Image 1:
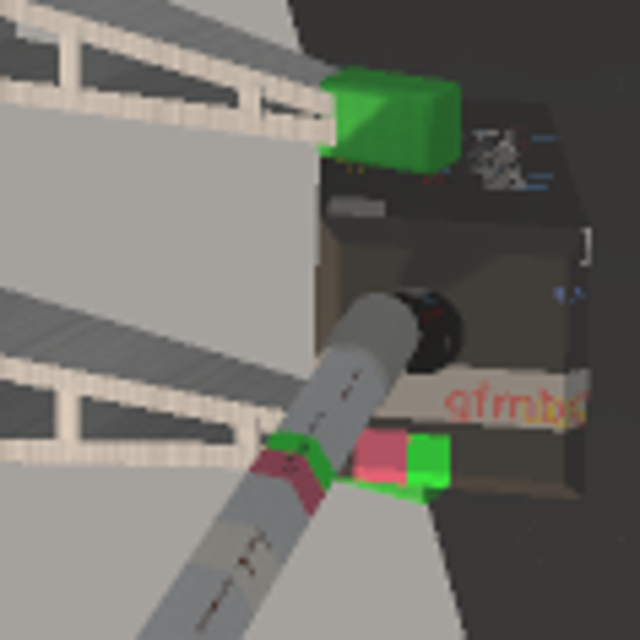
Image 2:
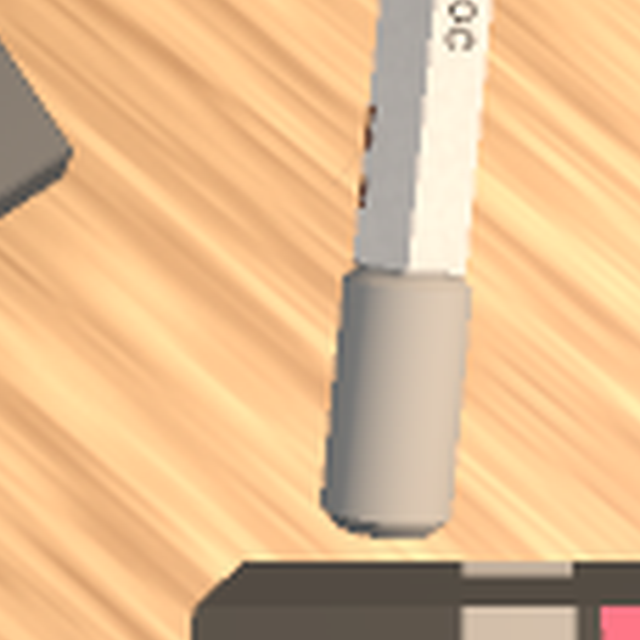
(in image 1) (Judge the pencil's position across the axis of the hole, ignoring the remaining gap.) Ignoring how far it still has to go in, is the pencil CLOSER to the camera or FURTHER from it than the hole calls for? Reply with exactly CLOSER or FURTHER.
CLOSER
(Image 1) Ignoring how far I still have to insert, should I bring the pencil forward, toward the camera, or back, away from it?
I should bring it back.
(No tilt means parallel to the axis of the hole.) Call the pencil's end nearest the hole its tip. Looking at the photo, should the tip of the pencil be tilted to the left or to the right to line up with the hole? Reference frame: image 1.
To the left.
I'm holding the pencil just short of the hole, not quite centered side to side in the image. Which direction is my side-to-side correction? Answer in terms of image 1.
Rightward.
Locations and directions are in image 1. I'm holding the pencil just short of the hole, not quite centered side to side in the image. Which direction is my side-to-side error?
Leftward.
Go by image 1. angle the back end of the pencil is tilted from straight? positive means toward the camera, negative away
-5°
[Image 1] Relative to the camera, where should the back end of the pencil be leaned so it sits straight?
Toward the camera
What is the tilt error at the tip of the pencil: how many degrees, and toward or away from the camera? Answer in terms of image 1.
5° toward the camera
